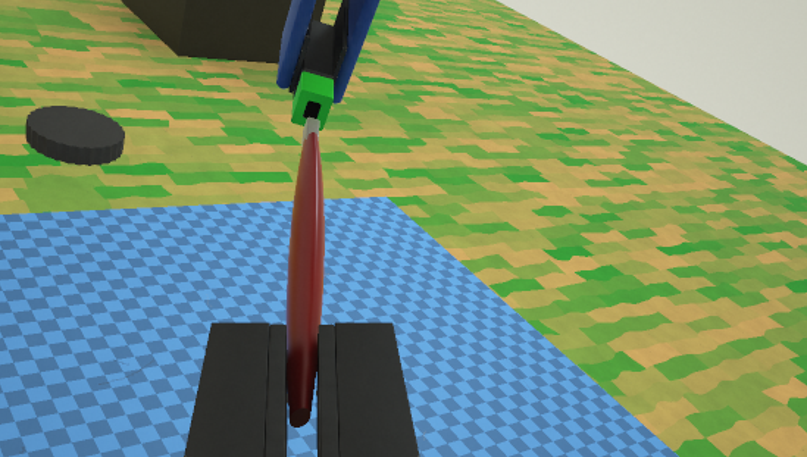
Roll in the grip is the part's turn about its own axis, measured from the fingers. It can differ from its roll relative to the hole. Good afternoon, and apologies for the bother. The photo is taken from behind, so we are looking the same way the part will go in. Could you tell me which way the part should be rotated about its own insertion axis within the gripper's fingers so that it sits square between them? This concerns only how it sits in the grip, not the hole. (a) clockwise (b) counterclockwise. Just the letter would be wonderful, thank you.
b
